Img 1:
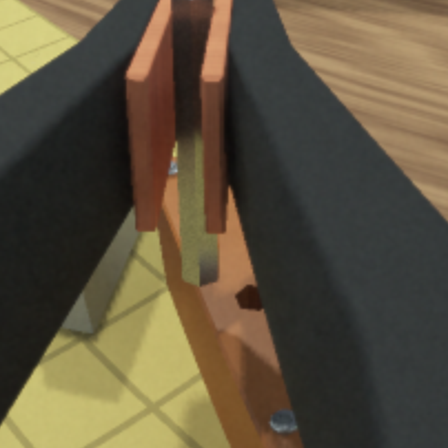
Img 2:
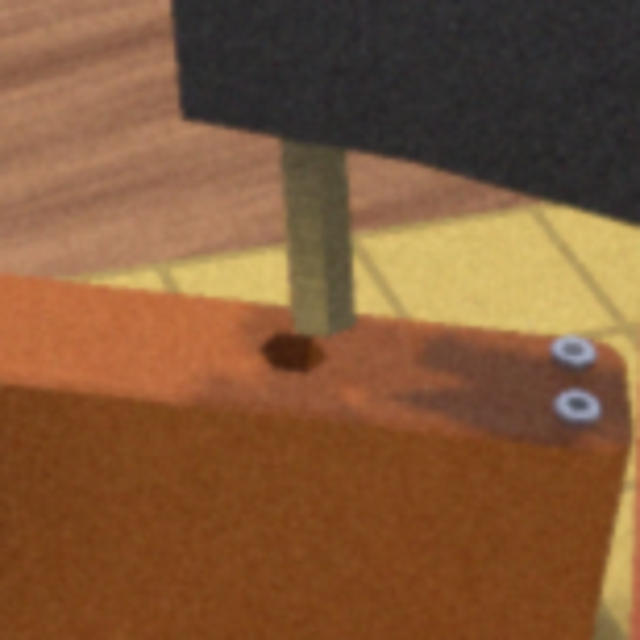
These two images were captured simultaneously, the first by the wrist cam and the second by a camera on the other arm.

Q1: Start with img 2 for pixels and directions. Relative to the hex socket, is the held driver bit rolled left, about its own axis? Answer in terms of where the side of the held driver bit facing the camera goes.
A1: yes
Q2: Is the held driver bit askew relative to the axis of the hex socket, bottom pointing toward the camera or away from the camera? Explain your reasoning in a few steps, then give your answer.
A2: If it were straight, the held driver bit would be seen about 53° from end-on
It's seen about 58° from end-on
Its rear end leans 58 - 53 = 5° away from the camera, so its bottom points toward the camera
Final answer: toward
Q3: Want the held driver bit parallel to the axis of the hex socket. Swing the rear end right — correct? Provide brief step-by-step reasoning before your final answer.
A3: Bottom at (323, 322)
10 mm back along its center line: (317, 227)
If it were straight, that would be at (334, 234)
The difference has a component of 17.7 px left
At about 11.12 px/mm, that's 17.7 / 11.12 = 1.6 mm
Its rear end leans asin(1.6 / 10) = 9° that way, so its bottom points right
Final answer: yes
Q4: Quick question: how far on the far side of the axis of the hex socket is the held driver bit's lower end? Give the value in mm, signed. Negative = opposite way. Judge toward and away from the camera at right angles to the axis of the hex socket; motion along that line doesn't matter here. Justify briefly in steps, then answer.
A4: Img 2: bottom at (323, 322), hex socket at (292, 352)
Img 1: bottom at (201, 276), hex socket at (253, 297)
Let g be the gap along the axis, d the offset away from img 2's camera, and s the offset to the right in img 2
s ≈ 2.5 mm
In img 2 it looks 3.1 mm out along the axis: 0.79 g + 0.62 d = 3.1
In img 1 it looks -8.1 mm across the axis (right is positive): 0.97 d + 0.25 s = -8.1
Solving: g = 11.0 mm, d = -9.0 mm
Final answer: -9.0
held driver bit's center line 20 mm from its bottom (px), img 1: (197, 171)
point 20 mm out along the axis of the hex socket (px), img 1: (248, 215)
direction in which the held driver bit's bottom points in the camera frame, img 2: [0.10, 0.90, 0.41]
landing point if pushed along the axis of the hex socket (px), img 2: (312, 416)
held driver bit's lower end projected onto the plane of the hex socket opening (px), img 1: (206, 319)
